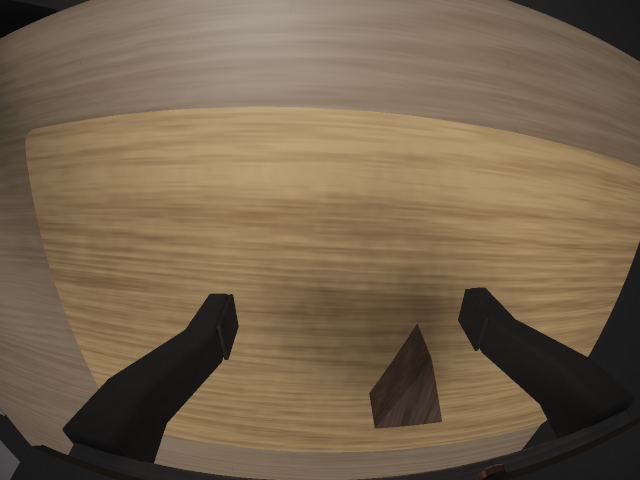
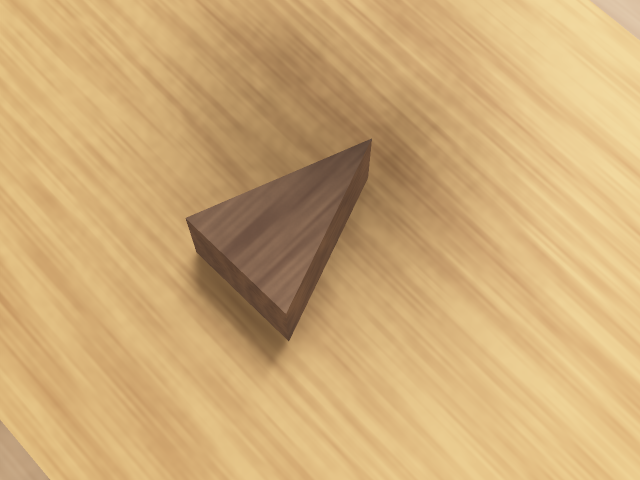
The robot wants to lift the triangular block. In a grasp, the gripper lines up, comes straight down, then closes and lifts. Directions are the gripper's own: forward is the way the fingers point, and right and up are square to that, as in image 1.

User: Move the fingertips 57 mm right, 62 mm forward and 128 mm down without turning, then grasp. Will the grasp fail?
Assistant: No.

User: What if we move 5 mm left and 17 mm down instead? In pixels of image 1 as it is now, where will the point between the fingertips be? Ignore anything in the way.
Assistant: (336, 350)

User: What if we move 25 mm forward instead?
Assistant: (346, 271)

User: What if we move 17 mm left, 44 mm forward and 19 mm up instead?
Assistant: (301, 206)

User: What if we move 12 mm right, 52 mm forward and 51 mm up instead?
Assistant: (372, 125)

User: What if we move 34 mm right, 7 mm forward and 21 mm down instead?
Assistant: (437, 340)

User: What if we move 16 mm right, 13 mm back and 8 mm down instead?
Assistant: (408, 353)

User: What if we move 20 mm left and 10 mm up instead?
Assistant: (285, 282)

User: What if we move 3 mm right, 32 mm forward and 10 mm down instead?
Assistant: (350, 285)
